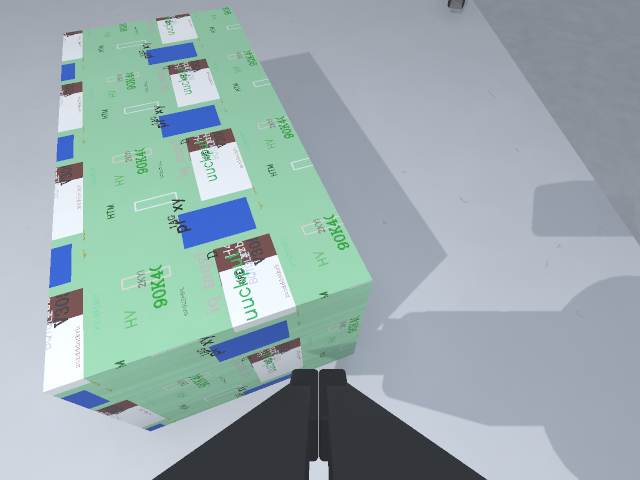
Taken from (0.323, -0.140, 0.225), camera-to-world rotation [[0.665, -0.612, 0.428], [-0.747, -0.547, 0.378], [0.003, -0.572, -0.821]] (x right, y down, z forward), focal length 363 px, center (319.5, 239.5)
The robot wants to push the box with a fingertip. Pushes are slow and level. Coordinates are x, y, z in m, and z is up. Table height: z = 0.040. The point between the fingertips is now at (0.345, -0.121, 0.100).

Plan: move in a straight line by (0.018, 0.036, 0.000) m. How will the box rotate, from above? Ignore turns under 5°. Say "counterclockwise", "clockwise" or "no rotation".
no rotation

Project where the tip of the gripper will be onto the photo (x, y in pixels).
(280, 284)

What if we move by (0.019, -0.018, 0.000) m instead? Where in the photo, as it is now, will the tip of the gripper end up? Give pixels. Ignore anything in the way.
(397, 378)

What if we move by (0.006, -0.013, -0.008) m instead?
(359, 405)

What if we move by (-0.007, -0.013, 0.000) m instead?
(337, 433)
